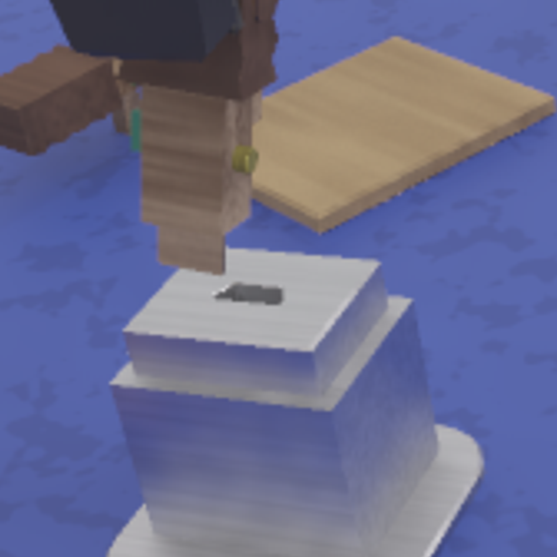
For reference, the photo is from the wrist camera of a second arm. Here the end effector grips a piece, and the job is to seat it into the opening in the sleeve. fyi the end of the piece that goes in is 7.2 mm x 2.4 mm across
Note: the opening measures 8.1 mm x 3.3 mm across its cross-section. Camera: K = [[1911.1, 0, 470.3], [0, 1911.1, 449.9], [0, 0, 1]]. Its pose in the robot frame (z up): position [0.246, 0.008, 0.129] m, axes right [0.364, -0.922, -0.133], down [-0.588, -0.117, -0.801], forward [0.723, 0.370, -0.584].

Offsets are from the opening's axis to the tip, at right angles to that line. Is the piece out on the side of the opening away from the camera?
No
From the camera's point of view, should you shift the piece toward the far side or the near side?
The far side
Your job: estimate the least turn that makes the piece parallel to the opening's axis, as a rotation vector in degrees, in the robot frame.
[-8, -13, 0]
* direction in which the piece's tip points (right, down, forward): [-0.08, 0.89, 0.45]
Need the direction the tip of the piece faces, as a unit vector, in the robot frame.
[-0.22, 0.14, -0.97]
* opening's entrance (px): (252,293)
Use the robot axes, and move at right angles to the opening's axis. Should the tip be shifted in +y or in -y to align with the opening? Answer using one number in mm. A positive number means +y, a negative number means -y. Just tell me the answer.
0
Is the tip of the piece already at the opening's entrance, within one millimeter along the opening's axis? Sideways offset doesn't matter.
no
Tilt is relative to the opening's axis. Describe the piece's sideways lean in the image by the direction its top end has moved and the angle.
Right, 13.7°
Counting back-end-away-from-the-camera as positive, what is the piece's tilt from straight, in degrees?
6.2 degrees
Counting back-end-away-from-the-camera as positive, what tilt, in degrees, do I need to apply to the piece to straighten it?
-6.2 degrees
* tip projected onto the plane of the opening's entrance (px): (213,335)
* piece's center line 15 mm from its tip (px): (197,119)
